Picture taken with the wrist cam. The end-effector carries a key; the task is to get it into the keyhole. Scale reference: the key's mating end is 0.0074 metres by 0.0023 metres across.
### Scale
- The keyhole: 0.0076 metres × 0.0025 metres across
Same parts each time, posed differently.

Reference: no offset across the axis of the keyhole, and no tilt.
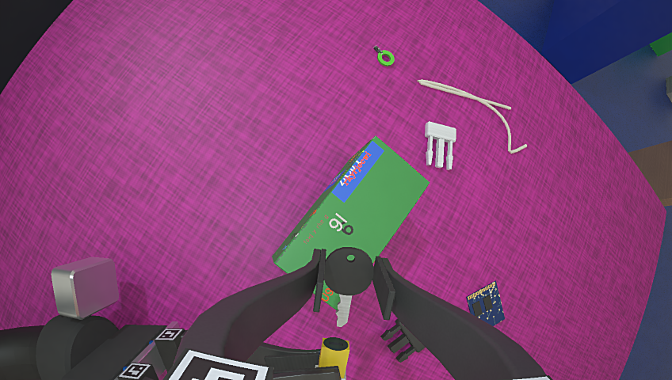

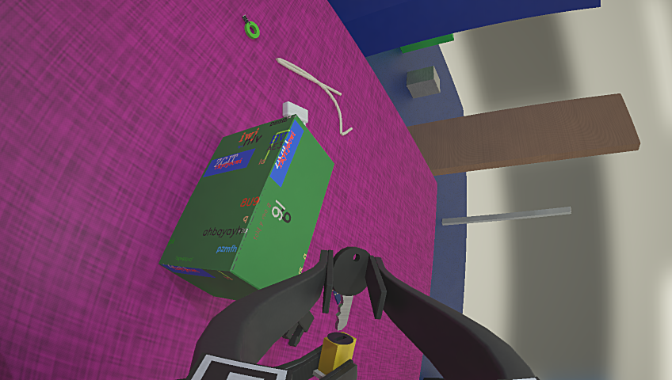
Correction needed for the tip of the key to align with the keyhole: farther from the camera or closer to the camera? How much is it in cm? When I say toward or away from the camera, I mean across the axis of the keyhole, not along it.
closer, 0.16 cm
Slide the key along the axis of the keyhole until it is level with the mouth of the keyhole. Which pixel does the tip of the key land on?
(336, 336)
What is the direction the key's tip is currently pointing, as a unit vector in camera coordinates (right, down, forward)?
[-0.21, 0.98, -0.05]
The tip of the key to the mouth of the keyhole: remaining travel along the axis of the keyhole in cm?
0.40 cm

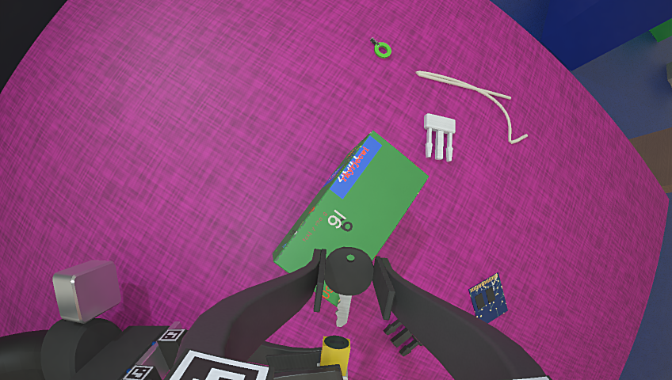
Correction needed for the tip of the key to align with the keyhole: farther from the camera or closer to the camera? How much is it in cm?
farther, 0.01 cm
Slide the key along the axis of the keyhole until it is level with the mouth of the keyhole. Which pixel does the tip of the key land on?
(336, 342)
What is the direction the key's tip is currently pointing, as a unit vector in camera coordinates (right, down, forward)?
[-0.14, 0.98, 0.12]
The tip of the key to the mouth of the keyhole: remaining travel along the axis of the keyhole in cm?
1.06 cm

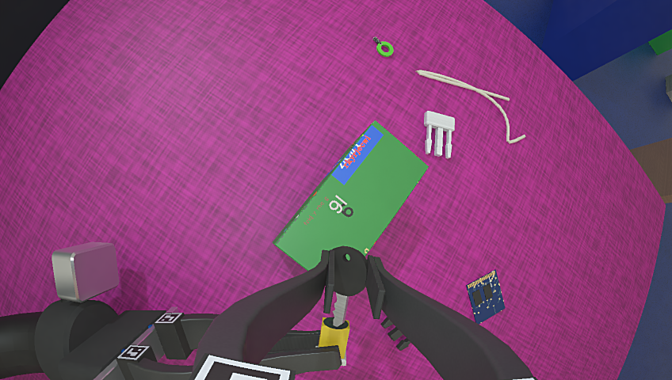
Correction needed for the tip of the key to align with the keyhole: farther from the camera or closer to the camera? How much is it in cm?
farther, 0.37 cm
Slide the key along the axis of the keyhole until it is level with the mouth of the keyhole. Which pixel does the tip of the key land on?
(336, 326)
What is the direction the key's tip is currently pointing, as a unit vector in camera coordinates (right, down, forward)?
[-0.14, 0.98, 0.12]
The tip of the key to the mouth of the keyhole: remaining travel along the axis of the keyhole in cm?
0.07 cm

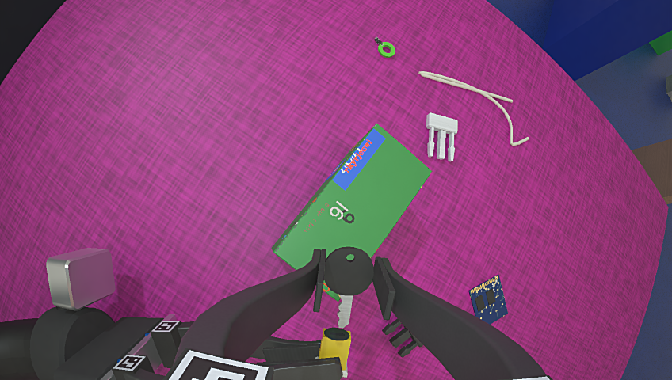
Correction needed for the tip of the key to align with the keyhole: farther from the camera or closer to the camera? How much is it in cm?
closer, 0.22 cm
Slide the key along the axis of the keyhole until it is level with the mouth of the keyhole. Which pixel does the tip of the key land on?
(339, 332)
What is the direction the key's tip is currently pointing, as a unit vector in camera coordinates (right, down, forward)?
[-0.11, 0.99, 0.09]
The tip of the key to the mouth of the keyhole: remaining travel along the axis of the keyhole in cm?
0.35 cm

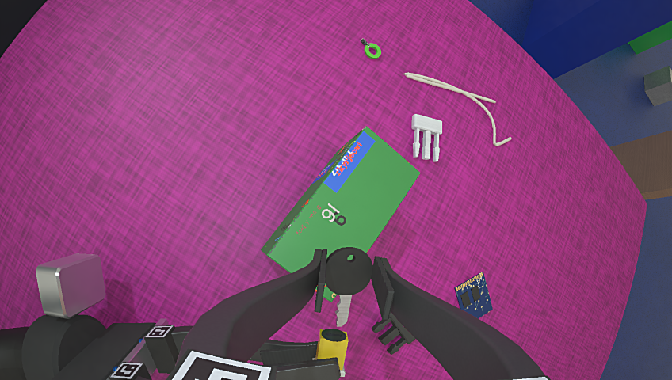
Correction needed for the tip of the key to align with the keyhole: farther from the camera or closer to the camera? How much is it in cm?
closer, 0.03 cm
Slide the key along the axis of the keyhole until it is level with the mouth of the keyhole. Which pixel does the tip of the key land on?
(337, 335)
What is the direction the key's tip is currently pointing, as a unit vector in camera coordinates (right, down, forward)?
[-0.14, 0.98, 0.12]
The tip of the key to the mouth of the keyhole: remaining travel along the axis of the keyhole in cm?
0.59 cm

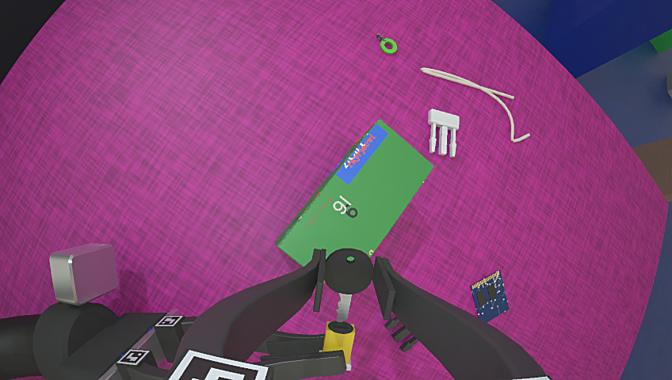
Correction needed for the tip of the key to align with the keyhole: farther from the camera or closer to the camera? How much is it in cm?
closer, 0.61 cm
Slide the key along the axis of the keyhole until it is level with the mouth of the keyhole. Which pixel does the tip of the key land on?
(339, 321)
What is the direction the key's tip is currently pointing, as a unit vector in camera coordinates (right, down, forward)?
[-0.13, 0.95, 0.27]
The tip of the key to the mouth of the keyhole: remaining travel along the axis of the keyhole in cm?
0.03 cm

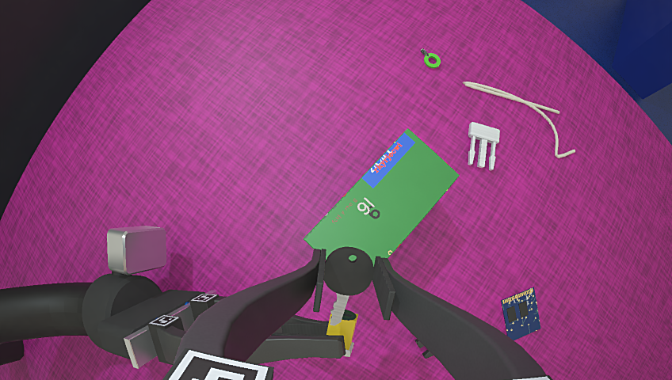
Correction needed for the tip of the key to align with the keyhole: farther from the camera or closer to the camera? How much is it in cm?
farther, 1.57 cm
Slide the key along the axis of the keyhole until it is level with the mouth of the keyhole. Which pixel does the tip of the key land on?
(331, 325)
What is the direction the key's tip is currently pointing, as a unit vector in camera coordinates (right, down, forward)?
[-0.26, 0.96, 0.12]
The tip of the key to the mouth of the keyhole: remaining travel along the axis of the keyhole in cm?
0.09 cm
